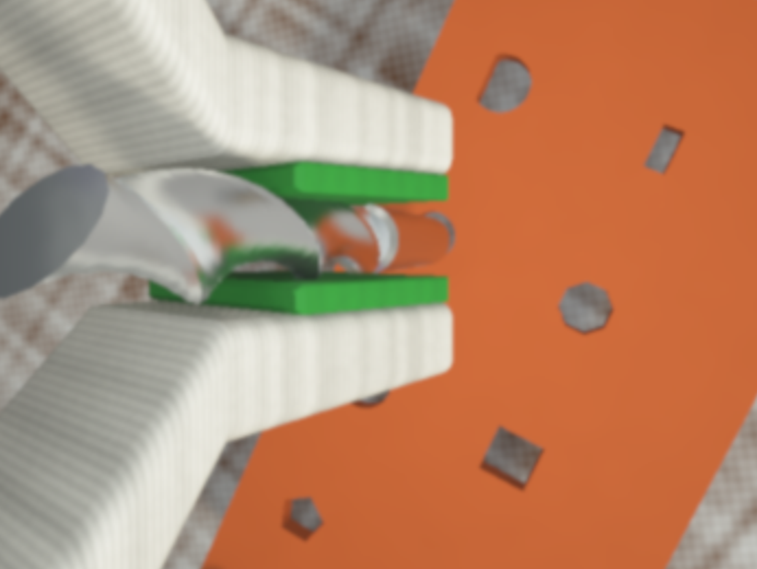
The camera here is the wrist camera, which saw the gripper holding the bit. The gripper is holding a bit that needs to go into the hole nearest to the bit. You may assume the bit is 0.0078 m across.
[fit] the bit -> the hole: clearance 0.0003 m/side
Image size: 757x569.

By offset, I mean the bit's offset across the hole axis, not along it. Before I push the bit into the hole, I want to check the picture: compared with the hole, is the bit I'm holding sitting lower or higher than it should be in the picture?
lower
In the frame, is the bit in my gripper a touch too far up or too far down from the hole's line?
down
